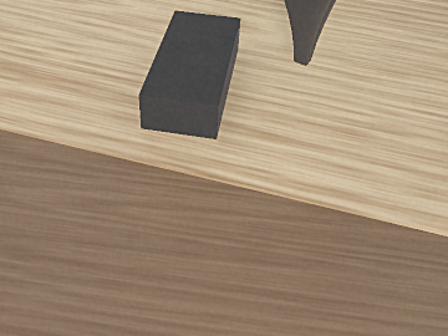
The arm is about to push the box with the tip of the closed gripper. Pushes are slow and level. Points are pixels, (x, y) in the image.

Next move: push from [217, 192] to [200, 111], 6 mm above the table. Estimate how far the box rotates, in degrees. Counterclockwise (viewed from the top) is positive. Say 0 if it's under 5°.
0

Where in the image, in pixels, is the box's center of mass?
[194, 69]

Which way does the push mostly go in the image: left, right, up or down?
up
